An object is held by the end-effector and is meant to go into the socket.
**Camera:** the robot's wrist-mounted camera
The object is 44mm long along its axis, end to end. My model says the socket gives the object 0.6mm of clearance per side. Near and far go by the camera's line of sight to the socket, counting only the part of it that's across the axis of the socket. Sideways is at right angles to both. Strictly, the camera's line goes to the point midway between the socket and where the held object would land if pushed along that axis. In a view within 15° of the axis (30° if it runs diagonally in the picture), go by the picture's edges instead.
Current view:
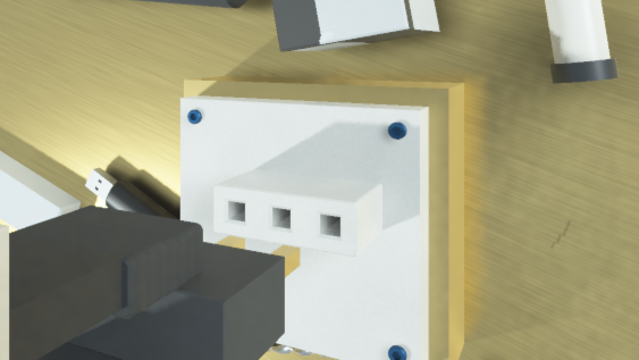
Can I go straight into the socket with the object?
Yes. It's lined up and straight, so push it straight in.

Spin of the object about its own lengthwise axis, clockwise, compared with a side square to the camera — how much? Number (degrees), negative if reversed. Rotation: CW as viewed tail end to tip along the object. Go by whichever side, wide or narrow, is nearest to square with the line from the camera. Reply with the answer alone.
+36.0
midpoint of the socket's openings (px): (280, 218)
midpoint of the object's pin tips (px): (237, 245)
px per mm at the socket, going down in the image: 4.3

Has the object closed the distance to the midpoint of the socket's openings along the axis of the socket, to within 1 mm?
no
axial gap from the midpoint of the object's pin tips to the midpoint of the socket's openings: 25.2 mm
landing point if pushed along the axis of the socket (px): (280, 218)
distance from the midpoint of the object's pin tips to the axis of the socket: 0.0 mm
